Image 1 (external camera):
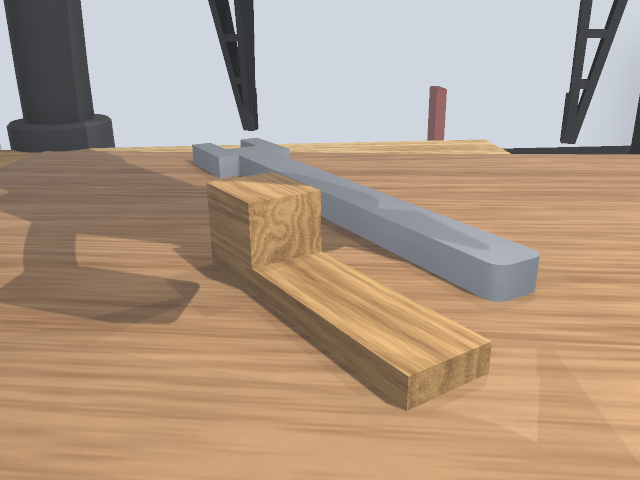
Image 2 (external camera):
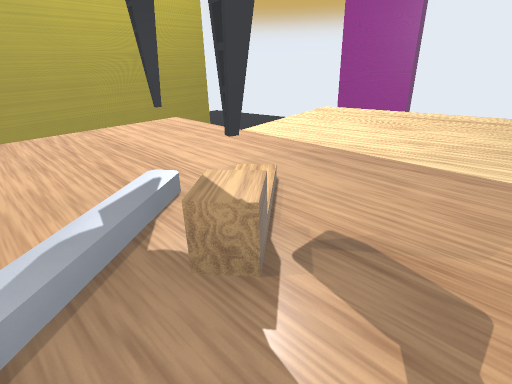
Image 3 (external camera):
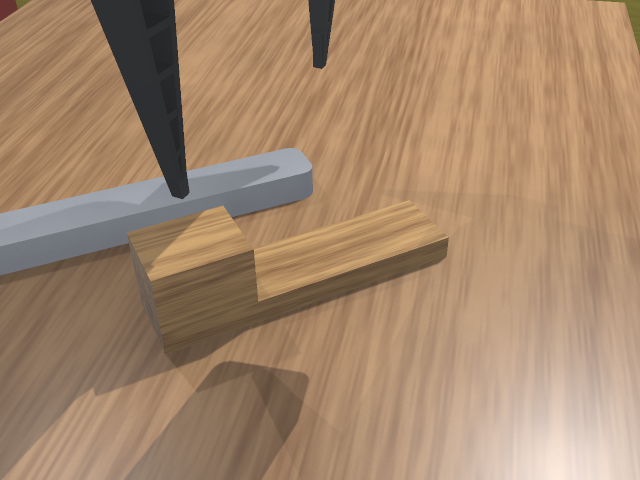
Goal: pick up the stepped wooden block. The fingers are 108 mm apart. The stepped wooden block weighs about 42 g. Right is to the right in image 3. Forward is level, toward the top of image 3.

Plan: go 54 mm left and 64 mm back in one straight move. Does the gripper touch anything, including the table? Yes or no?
No
